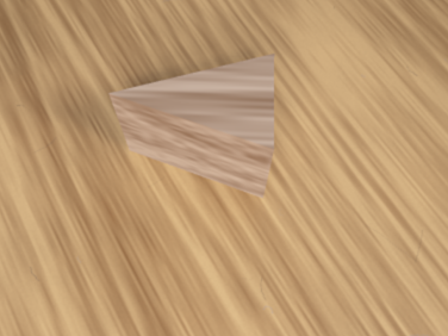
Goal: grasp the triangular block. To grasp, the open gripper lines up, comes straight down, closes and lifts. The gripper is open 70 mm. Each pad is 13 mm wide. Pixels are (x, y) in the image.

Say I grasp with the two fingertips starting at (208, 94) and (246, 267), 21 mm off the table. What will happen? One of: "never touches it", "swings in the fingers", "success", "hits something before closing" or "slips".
success
